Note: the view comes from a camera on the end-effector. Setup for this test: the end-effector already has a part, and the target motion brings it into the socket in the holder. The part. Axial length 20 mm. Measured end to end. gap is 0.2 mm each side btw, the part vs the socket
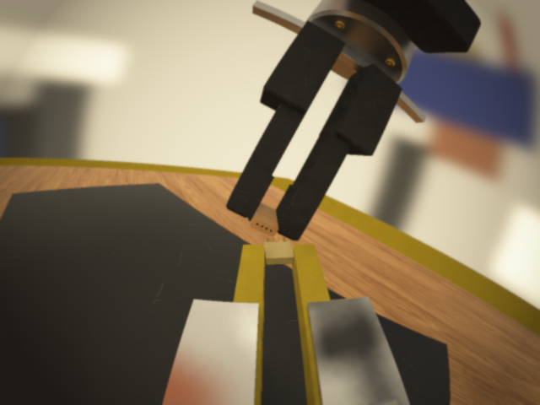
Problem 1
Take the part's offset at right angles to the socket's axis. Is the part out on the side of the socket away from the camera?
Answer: Yes
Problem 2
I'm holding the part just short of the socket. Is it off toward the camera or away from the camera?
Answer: It's off away from the camera.
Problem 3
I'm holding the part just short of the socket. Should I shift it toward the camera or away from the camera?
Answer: I should shift it toward the camera.
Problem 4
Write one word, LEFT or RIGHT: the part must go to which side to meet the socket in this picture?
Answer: LEFT
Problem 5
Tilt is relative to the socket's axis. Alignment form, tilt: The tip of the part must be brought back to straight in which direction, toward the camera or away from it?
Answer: The tip must be brought back 3° toward the camera.
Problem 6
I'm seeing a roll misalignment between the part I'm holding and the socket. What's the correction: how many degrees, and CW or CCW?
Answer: 29° CW
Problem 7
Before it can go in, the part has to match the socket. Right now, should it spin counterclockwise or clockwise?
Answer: clockwise
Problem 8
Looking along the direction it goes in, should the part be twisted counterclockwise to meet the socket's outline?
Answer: No.
